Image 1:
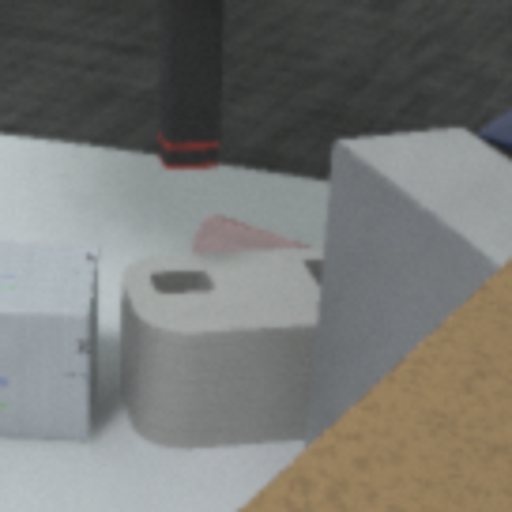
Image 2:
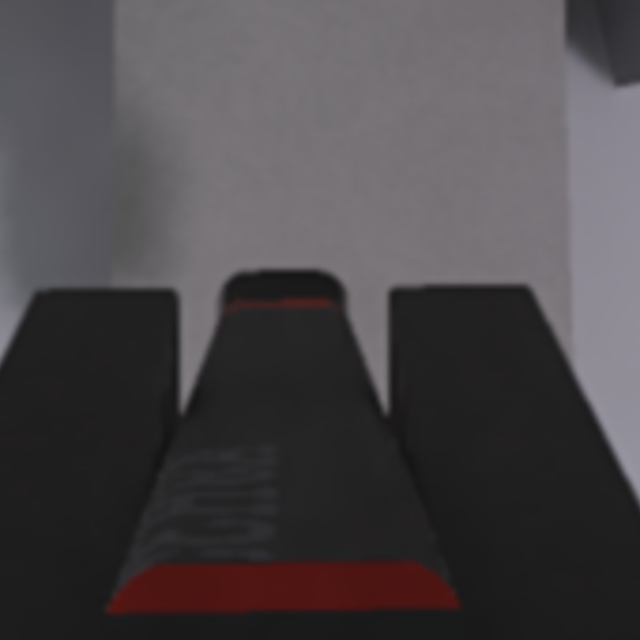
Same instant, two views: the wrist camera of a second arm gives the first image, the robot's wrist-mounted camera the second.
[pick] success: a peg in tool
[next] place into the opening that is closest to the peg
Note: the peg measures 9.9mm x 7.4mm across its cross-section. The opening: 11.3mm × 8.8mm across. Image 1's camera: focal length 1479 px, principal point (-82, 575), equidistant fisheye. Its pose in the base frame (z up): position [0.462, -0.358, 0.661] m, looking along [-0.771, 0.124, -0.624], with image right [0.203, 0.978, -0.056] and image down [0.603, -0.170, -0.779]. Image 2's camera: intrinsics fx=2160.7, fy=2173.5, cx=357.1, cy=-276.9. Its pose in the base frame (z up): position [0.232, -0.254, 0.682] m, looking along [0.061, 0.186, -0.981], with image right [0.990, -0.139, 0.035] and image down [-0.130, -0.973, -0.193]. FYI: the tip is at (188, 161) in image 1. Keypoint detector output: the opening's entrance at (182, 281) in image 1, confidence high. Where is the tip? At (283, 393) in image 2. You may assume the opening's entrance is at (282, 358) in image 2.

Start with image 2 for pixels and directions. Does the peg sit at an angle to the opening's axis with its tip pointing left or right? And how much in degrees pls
0°
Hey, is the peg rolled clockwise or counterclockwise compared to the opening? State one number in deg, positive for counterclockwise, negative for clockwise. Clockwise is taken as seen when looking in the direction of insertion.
0
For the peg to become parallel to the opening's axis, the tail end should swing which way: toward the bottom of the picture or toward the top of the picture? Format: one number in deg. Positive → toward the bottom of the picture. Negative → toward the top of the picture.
0
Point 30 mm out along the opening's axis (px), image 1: (187, 133)
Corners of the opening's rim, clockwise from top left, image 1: (147, 273), (205, 269), (217, 290), (157, 294)
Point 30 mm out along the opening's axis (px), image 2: (283, 411)
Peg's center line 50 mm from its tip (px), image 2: (284, 564)
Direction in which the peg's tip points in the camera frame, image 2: [-0.03, 0.19, 0.98]
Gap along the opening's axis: 24.6 mm
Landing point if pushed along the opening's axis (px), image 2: (283, 352)
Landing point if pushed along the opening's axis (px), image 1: (183, 281)
